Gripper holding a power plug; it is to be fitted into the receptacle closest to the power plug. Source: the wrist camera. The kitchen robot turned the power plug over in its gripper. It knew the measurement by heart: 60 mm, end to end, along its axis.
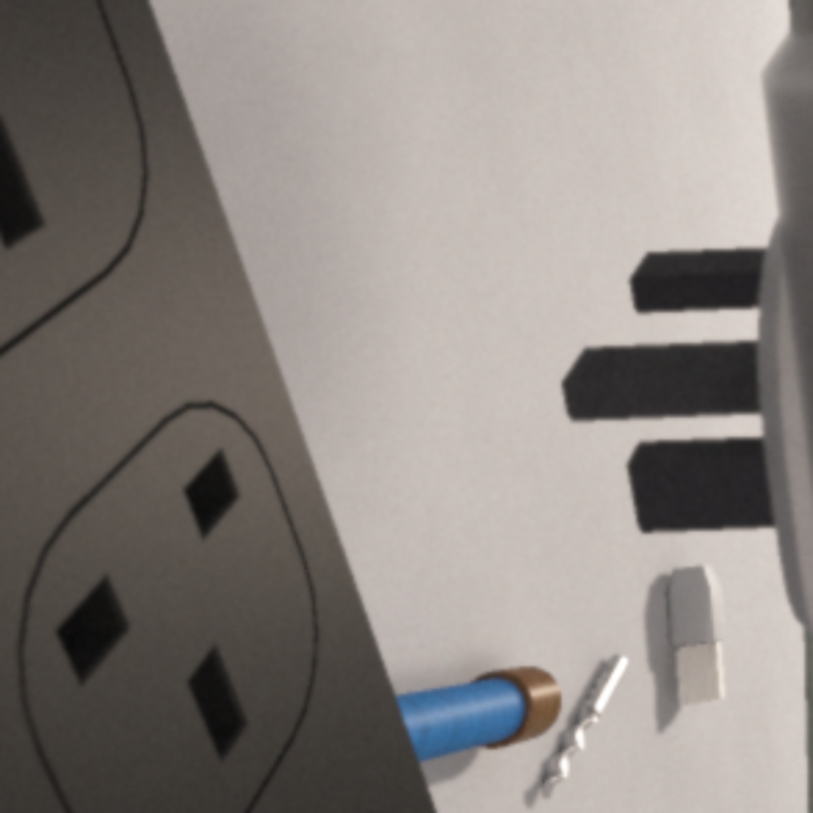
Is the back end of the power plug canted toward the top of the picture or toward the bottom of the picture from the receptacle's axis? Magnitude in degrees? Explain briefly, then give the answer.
Tip at (623, 419)
10 mm back along its center line: (728, 415)
If it were straight, that would be at (728, 406)
The difference has a component of 8.8 px toward the bottom of the picture
At about 10.48 px/mm, that's 8.8 / 10.48 = 0.8 mm
Its back end leans asin(0.8 / 10) = 5° that way, so its tip points toward the top of the picture
Final answer: Down, 5°

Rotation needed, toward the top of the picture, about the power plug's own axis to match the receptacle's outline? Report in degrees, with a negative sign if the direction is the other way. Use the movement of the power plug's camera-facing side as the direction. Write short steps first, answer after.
Across its tip, its midline runs from (604, 310) to (642, 522)
Matched to the receptacle, that would run from (604, 310) to (642, 522)
So it's rolled about 0°
Final answer: 0

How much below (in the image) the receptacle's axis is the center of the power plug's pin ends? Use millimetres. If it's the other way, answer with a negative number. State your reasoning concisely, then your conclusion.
Tip at (623, 419), receptacle at (192, 640)
Gap along the axis ≈ 42.7 mm
Pushed straight in, it lands at (176, 475)
Its miss has a component of 165.9 px toward the top of the picture
Scale that way ≈ 10.64 px/mm
Offset = 165.9 / 10.64 = 15.6 mm
Final answer: -15.6
